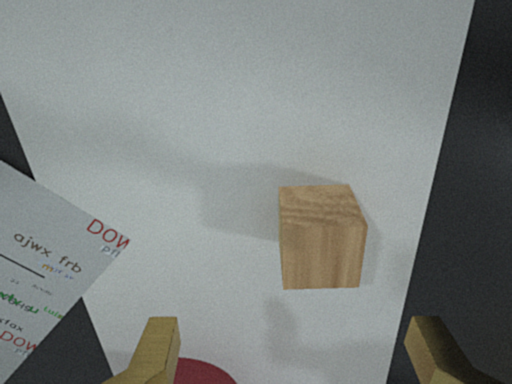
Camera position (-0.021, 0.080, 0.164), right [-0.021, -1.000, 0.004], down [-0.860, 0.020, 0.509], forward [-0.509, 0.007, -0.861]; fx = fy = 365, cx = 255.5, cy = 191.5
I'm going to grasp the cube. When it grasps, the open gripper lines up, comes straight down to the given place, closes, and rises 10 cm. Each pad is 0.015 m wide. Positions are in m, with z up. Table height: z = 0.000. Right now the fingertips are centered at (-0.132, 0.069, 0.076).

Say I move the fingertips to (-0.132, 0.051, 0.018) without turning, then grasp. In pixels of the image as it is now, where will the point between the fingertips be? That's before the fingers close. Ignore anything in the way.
(317, 232)

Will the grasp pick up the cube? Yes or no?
Yes

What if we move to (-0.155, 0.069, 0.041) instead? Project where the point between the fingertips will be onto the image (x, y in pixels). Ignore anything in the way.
(285, 301)

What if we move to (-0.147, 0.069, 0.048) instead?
(285, 301)
